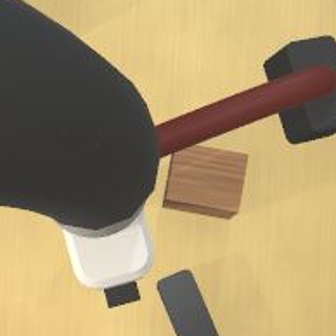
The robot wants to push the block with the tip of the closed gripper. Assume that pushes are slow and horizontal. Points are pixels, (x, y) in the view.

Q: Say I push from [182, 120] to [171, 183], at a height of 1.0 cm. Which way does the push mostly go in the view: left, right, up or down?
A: down

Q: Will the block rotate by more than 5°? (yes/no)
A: yes
